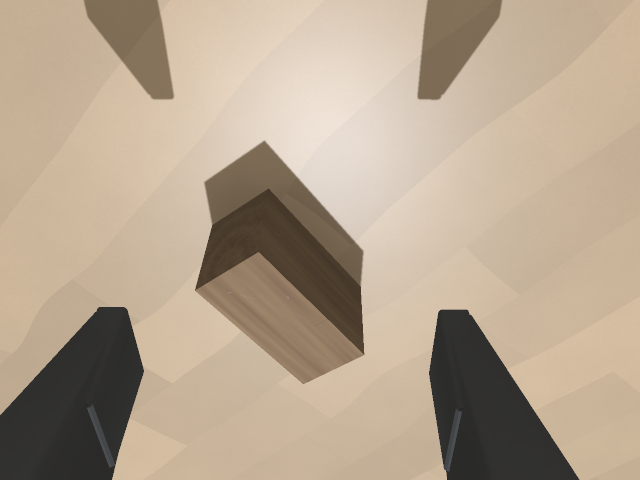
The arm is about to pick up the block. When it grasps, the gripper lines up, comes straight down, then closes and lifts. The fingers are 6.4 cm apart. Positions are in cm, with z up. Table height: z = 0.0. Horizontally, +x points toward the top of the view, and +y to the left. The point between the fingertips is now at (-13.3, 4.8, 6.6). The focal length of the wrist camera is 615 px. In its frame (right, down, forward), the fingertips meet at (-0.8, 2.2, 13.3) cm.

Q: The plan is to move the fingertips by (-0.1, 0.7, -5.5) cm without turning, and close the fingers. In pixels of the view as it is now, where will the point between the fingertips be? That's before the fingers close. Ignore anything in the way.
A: (273, 203)

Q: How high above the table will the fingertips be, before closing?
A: 1.2 cm

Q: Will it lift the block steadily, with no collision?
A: No.

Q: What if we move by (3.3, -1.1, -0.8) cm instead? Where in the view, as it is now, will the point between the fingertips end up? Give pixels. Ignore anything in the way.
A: (337, 191)

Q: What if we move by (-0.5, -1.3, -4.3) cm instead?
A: (343, 240)

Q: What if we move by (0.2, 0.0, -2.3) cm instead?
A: (289, 266)
